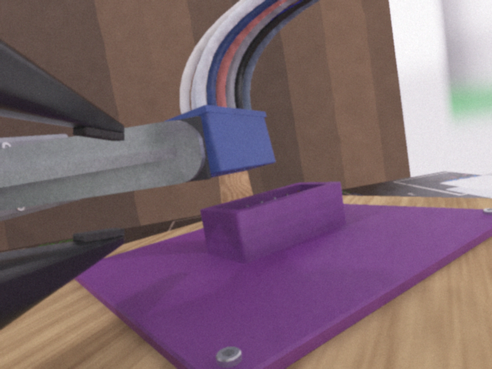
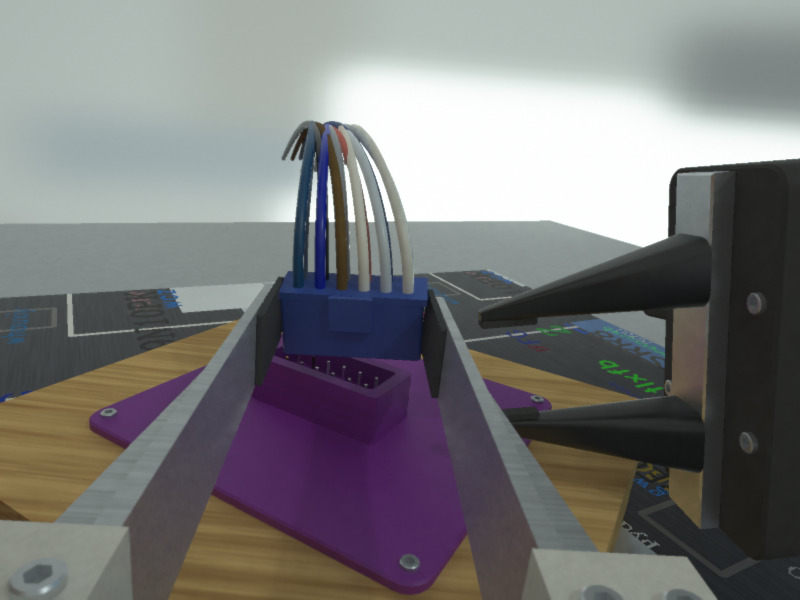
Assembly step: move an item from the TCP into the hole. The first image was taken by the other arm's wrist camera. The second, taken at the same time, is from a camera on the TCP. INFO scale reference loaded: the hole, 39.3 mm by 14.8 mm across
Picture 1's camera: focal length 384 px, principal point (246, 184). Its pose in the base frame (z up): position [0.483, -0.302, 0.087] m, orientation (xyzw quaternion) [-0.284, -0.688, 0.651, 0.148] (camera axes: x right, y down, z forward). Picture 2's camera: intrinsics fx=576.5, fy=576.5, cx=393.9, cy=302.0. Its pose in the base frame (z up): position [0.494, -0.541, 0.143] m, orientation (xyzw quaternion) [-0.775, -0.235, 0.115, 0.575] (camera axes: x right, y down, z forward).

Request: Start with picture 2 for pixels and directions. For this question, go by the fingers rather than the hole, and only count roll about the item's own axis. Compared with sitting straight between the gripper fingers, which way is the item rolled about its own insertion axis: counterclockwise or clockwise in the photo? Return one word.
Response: clockwise
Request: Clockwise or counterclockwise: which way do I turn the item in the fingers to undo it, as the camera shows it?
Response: counterclockwise
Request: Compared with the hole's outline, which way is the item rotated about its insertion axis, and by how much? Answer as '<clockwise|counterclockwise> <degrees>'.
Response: counterclockwise 27
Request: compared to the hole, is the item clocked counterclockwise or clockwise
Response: counterclockwise
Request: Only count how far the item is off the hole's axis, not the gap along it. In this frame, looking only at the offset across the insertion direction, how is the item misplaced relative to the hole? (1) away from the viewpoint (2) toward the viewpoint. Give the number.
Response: 2
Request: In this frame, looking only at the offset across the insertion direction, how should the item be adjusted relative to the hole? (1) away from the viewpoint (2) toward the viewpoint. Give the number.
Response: 1
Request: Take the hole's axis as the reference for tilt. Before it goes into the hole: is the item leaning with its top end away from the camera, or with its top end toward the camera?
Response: toward
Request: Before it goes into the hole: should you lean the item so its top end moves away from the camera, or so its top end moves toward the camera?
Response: away
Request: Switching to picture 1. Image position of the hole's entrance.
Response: (272, 195)
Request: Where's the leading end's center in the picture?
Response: (235, 171)
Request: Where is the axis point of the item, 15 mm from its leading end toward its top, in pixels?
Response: (223, 128)
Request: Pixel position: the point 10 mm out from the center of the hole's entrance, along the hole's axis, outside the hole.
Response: (268, 166)
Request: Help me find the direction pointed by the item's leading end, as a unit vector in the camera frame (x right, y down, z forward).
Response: [0.25, 0.97, 0.00]
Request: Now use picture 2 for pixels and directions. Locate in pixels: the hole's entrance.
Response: (331, 362)
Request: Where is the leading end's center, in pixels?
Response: (354, 345)
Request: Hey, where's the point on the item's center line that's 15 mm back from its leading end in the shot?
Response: (354, 298)
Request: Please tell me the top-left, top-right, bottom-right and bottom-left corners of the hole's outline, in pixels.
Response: (266, 353), (296, 339), (397, 373), (371, 390)
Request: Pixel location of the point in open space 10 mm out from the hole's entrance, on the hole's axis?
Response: (332, 333)
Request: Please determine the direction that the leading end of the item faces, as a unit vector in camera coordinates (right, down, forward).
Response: [-0.03, 0.90, 0.43]
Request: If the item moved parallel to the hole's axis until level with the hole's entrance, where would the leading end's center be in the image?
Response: (352, 377)
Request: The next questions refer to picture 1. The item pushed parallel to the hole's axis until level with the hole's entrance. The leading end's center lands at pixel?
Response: (240, 202)
